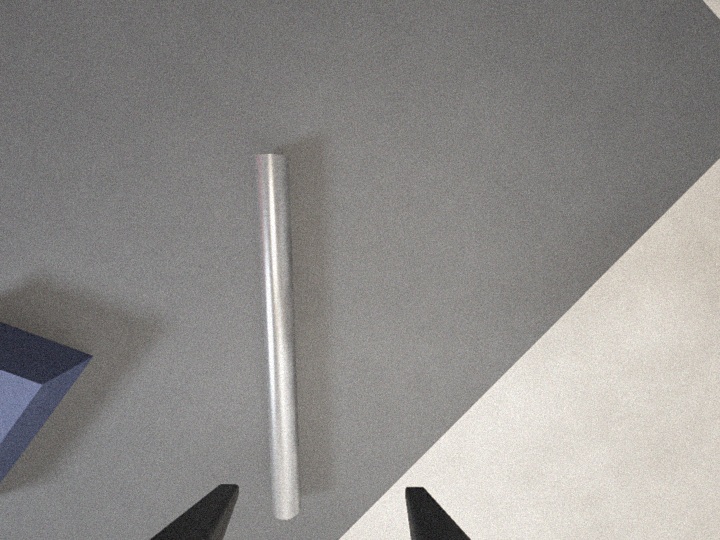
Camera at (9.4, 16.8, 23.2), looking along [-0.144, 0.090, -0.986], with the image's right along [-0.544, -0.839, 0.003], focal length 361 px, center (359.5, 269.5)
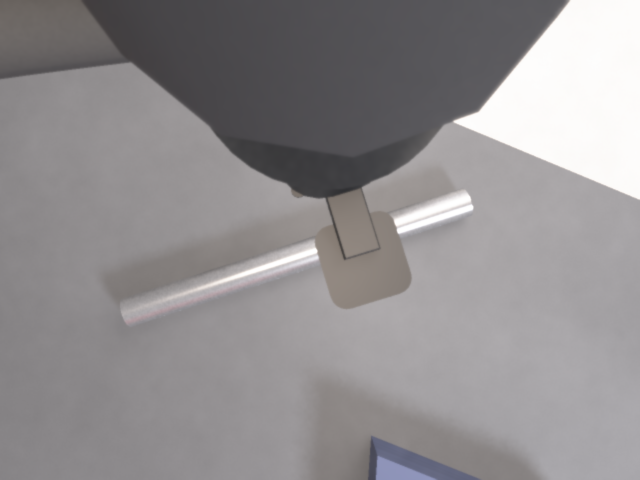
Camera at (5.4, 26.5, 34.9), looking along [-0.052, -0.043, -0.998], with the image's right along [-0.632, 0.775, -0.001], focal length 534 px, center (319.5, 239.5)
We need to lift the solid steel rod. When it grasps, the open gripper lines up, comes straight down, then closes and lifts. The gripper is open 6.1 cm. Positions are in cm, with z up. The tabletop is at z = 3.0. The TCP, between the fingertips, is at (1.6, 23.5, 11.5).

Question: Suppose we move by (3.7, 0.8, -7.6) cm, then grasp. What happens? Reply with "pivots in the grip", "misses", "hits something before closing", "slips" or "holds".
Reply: holds
